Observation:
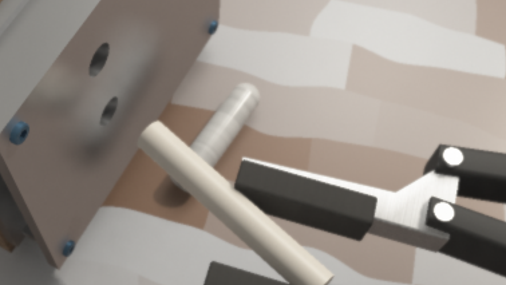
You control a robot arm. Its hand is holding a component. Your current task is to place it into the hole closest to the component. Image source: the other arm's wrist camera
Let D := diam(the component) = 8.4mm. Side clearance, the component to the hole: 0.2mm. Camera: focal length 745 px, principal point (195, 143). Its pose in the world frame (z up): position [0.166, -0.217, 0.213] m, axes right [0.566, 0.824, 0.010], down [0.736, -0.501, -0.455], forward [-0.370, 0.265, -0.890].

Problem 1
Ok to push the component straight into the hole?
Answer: No. Swing the component's rear end 14° toward the top of the picture and 7° further from the camera, pivoting on its leading end. Move the component 0.6 mm toward the top of the picture and 1.4 mm nearer to the camera. Then slide it straight in.

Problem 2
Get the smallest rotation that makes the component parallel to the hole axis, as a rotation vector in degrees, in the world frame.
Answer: [0, 1, 16]

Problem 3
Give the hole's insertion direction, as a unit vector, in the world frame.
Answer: [-0.89, -0.45, 0.00]

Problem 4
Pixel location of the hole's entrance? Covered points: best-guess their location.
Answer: (109, 111)

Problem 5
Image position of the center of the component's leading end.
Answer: (149, 134)

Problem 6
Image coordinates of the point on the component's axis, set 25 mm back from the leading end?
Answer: (220, 197)

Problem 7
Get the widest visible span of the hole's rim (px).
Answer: 34 px

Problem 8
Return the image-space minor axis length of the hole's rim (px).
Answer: 11 px

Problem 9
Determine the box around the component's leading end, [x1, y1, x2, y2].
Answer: [137, 121, 160, 146]

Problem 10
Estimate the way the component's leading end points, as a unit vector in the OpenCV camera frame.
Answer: [-0.71, -0.62, 0.33]

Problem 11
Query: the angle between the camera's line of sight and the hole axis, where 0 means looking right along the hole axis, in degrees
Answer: 71°

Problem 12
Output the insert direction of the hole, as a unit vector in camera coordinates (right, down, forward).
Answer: [-0.88, -0.43, 0.21]

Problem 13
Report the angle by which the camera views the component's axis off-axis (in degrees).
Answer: 68°

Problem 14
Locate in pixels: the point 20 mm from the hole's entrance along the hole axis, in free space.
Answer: (177, 145)

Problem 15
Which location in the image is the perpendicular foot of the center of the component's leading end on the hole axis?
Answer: (148, 131)

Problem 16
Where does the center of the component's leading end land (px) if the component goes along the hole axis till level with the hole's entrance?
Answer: (109, 114)
